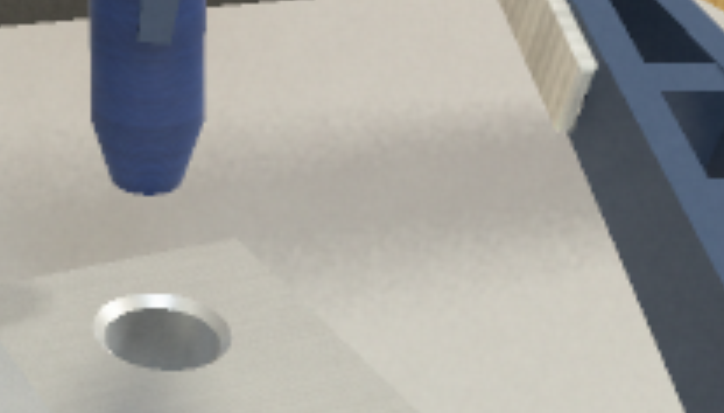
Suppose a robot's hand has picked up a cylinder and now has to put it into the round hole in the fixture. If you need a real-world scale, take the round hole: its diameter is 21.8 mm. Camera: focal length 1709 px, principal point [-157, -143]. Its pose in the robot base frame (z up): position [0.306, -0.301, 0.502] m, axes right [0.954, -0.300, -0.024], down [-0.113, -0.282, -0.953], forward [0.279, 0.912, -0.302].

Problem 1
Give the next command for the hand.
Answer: Shift the cylinder 4.0 mm right and 16.8 mm towards the camera. Then guide it straight in.

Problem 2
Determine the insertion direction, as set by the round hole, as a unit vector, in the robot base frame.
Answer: [0.00, 0.00, -1.00]

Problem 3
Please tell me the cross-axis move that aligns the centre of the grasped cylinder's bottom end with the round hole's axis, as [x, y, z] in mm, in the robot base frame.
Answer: [-4.5, -16.6, 0.0]

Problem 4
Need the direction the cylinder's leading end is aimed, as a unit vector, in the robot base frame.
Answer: [0.03, 0.00, -1.00]

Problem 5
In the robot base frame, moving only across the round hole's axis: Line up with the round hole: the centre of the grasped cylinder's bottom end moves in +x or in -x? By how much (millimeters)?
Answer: -x, 4.5 mm

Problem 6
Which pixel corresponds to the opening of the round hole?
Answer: [162, 330]

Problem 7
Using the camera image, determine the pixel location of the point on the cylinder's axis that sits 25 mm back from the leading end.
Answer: [147, 60]

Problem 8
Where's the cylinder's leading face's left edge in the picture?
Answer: [110, 175]

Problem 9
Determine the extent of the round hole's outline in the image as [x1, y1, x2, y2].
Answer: [104, 299, 220, 364]

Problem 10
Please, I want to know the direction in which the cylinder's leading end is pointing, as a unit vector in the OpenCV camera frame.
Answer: [0.05, 0.95, 0.31]

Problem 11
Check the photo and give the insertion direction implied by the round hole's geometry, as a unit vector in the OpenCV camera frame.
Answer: [0.02, 0.95, 0.30]

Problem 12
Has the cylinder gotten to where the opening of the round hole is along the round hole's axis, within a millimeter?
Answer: no

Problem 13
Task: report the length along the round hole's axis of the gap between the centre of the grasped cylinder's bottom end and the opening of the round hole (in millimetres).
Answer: 23.0 mm

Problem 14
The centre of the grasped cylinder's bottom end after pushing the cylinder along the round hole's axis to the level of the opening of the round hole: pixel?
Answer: [143, 281]

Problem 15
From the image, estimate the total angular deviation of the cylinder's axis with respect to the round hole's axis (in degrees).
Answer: 2 degrees
